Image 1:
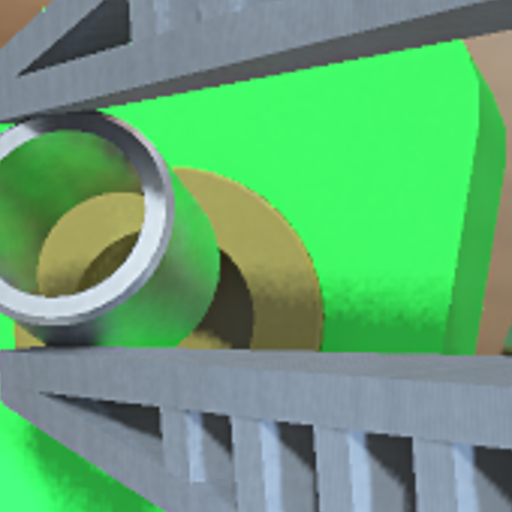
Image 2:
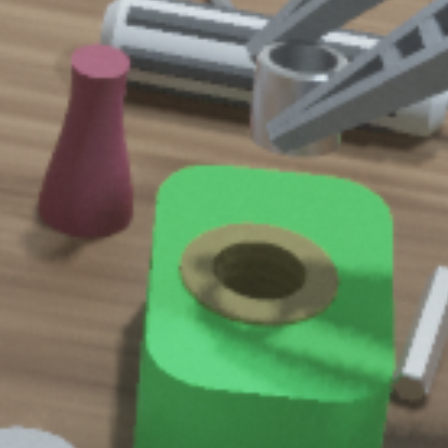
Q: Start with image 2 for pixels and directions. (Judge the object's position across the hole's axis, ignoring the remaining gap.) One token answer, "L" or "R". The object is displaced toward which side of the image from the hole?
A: R

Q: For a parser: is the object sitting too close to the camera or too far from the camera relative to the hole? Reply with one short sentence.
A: It is too far from the camera.

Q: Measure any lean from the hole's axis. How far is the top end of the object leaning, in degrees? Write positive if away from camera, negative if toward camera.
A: +10°
